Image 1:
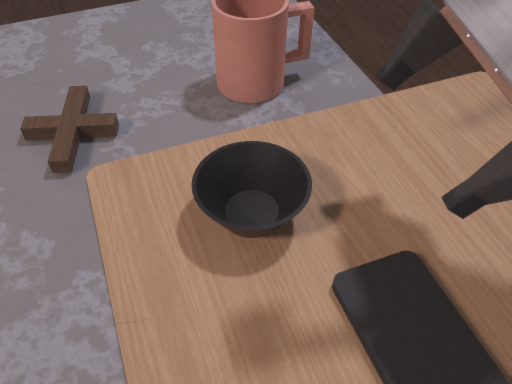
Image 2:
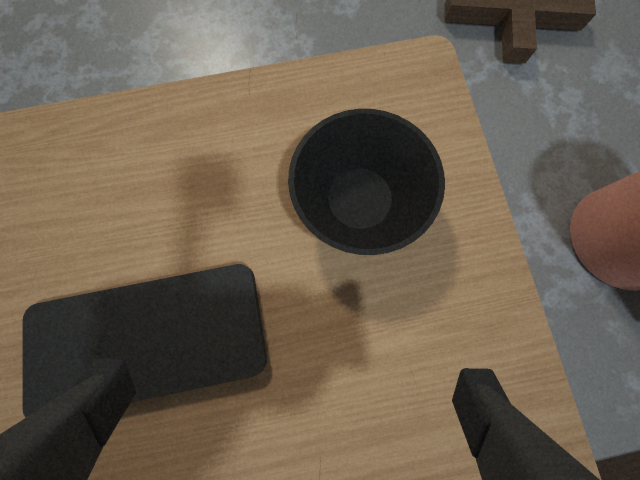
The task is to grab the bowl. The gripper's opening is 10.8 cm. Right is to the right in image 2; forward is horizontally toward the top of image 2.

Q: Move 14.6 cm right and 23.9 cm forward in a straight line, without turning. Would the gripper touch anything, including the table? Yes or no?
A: No
